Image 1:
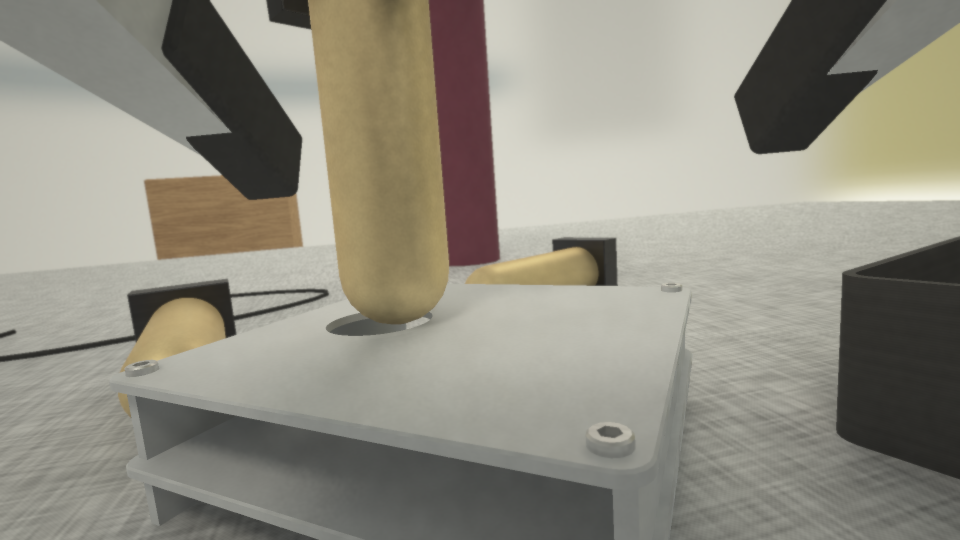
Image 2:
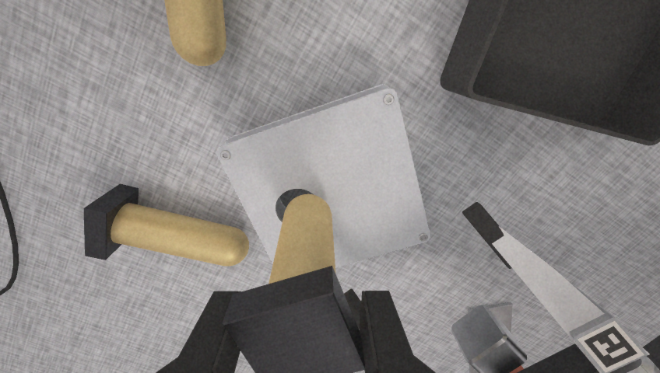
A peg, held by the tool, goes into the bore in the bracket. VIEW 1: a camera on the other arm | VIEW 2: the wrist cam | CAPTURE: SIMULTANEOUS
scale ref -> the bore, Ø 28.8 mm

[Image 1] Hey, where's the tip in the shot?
(400, 321)

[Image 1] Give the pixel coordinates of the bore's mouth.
(380, 320)

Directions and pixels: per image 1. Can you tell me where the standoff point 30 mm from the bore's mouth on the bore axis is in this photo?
(368, 210)

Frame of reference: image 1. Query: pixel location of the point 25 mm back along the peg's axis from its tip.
(391, 228)

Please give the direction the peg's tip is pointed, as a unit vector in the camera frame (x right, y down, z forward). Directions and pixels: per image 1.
[0.07, 0.99, 0.15]

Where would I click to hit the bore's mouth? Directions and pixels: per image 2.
(298, 209)

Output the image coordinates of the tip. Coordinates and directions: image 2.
(308, 206)

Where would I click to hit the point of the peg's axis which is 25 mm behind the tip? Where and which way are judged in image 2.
(307, 227)

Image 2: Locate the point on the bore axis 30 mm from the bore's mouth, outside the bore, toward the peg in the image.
(294, 235)

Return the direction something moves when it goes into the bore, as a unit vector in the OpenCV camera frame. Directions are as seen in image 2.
[-0.03, -0.41, 0.91]

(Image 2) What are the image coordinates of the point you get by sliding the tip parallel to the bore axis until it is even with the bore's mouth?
(308, 206)

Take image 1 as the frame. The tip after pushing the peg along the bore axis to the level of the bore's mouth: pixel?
(400, 322)

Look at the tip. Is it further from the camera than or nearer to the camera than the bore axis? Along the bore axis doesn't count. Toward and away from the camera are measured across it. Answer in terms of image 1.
Nearer

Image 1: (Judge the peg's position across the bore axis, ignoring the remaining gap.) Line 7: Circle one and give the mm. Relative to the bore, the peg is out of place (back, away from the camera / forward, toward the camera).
Forward, toward the camera, 4.8 mm

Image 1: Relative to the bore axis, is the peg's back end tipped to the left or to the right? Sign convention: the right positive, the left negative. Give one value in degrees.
0.3

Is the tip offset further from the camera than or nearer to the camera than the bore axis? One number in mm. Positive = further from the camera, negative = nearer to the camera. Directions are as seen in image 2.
-2.6

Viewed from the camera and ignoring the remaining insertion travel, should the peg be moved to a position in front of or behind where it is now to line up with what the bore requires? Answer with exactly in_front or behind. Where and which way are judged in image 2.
behind
